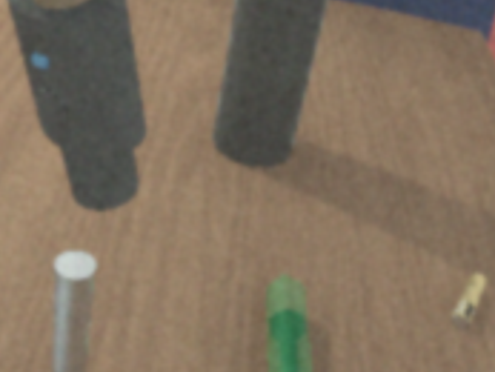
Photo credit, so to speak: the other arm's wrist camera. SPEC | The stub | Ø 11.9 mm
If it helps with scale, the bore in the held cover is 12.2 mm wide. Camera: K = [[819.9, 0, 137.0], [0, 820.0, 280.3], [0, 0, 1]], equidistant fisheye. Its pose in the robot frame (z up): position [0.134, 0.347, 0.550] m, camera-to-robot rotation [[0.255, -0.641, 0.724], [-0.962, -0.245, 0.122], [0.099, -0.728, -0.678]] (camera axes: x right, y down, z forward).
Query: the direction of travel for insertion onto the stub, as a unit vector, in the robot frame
[0.00, 0.00, -1.00]
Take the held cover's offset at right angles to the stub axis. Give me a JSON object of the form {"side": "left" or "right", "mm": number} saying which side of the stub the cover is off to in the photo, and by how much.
{"side": "right", "mm": 6.7}
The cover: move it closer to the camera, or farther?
Closer
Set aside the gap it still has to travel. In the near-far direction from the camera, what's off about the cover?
It's too far from the camera.
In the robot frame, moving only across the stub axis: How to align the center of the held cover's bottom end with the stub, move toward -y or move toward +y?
+y
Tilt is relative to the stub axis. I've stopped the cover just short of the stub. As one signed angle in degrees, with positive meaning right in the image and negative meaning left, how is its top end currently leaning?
-13°
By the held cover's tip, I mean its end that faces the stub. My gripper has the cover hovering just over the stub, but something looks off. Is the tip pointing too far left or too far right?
Too far right.
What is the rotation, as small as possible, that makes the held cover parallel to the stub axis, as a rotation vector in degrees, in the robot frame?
[10, 11, 0]
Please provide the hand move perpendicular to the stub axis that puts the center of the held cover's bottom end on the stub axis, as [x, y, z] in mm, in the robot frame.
[-6.6, 5.2, 0.0]
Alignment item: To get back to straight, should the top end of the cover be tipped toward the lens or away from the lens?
The top end should be tipped 8° away from the lens.
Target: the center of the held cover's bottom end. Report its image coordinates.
(105, 187)
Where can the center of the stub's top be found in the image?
(75, 264)
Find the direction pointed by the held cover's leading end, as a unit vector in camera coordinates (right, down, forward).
[0.12, 0.63, 0.77]
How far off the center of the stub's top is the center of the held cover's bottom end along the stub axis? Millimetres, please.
24.8 mm
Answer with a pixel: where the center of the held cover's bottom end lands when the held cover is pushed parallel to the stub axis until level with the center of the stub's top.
(99, 254)
